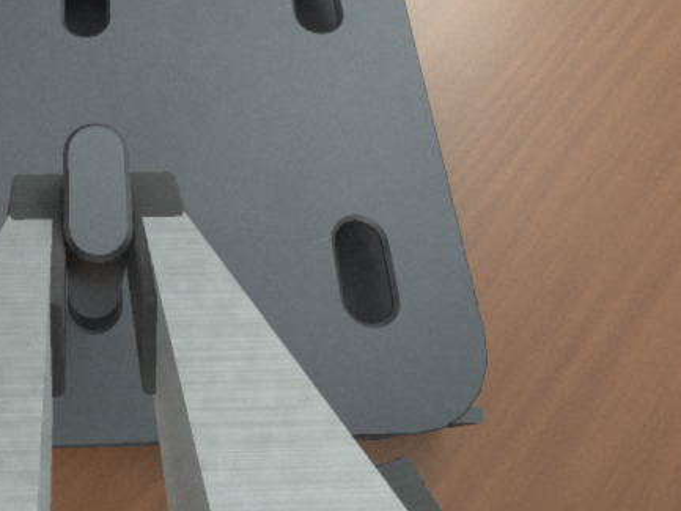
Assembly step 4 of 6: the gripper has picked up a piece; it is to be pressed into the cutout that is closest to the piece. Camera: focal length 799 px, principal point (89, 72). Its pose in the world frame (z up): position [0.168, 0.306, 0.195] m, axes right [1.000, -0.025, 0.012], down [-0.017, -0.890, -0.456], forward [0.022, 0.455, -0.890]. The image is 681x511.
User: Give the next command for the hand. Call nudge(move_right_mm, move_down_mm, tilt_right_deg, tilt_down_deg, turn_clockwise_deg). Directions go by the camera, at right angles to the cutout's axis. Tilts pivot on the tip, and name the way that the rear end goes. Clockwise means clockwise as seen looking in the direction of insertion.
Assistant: nudge(0.0, -0.1, 0, 0, 0)

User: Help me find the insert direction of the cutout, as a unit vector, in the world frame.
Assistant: [0.00, 0.00, -1.00]

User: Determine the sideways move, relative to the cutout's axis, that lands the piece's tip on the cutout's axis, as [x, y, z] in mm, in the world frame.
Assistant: [0.0, 0.1, 0.0]

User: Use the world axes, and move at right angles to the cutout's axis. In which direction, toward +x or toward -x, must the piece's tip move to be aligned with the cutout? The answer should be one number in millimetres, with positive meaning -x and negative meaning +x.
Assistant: 0.0

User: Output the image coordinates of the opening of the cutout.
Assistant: (92, 275)

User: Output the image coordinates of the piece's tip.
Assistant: (93, 262)

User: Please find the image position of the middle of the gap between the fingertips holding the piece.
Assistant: (94, 211)

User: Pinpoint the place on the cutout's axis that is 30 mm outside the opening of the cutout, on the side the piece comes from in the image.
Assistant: (94, 237)

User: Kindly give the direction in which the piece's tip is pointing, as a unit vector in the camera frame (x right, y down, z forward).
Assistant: [-0.01, 0.46, 0.89]

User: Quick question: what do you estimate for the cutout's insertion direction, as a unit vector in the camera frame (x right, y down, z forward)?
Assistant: [-0.01, 0.46, 0.89]

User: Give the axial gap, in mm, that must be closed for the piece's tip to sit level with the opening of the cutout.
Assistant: Hard to tell when looking along the axis: probably 2 to 21 mm. A side view would settle it.

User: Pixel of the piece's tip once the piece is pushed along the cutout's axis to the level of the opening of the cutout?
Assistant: (92, 276)
